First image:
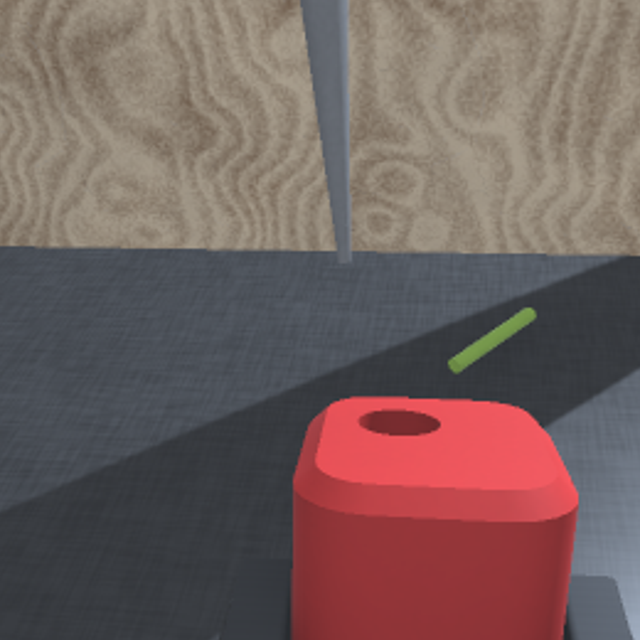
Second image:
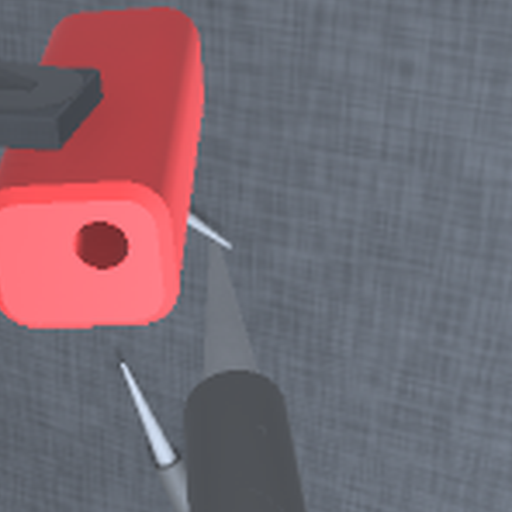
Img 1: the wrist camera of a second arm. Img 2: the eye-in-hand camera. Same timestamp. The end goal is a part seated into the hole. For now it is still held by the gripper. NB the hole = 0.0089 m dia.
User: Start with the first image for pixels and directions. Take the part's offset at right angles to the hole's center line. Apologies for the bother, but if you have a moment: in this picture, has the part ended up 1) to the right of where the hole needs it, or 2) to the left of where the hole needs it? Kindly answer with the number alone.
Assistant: 2
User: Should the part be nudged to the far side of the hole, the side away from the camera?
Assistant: No
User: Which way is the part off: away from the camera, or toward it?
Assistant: away
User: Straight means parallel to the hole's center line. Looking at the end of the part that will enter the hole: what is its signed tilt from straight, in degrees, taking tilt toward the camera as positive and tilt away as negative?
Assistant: 6°
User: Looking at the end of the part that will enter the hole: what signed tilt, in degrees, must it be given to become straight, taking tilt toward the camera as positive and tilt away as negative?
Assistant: -6°
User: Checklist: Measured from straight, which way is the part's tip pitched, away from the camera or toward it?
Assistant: The tip is pitched 6° toward the camera.
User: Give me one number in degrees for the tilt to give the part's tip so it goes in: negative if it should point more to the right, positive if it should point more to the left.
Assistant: +6°
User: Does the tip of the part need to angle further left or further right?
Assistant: Further left
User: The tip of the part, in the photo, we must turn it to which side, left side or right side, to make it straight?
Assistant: left
